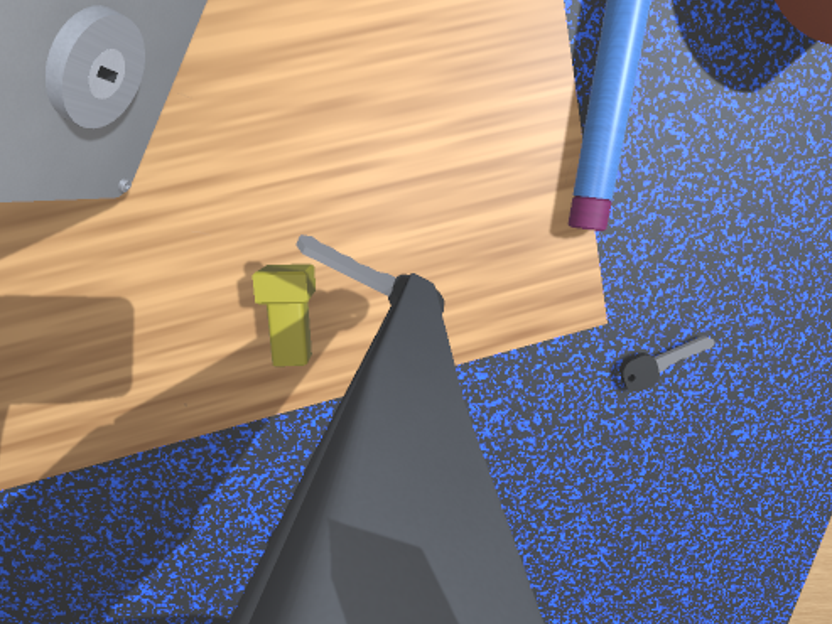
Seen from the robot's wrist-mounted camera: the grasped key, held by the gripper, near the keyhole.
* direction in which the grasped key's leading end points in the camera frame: [-0.86, -0.44, -0.26]
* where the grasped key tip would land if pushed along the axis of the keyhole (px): (80, 129)
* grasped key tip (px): (298, 239)
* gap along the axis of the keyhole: 61.5 mm
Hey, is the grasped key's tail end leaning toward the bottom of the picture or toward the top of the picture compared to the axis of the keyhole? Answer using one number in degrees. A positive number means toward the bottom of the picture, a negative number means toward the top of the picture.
0
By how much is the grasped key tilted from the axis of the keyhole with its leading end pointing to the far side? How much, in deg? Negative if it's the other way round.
0
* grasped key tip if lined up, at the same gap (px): (323, 191)
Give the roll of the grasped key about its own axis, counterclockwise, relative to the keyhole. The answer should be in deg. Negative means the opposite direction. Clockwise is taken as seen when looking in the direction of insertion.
22
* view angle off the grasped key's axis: 83 degrees
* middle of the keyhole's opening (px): (107, 74)
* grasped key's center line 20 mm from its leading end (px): (358, 270)
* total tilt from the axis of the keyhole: 0 degrees
